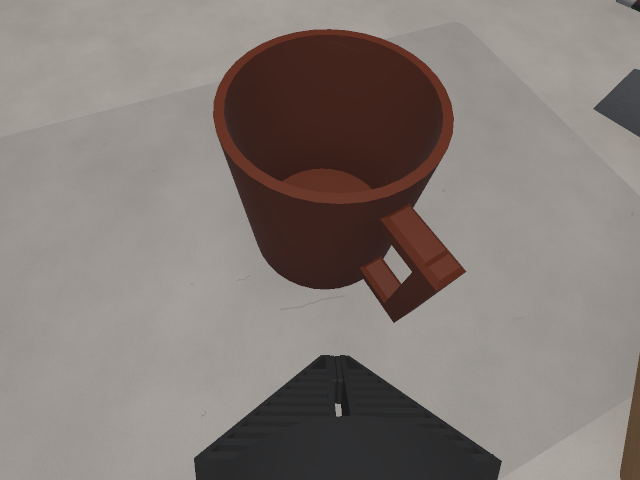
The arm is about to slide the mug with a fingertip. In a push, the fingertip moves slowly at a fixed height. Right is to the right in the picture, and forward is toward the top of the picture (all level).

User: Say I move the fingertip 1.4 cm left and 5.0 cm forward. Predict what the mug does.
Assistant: It slides, and turns clockwise by about 10° (seen from above).

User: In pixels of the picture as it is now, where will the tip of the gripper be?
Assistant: [302, 254]

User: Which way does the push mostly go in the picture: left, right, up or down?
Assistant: up

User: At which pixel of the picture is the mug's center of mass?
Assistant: [333, 196]
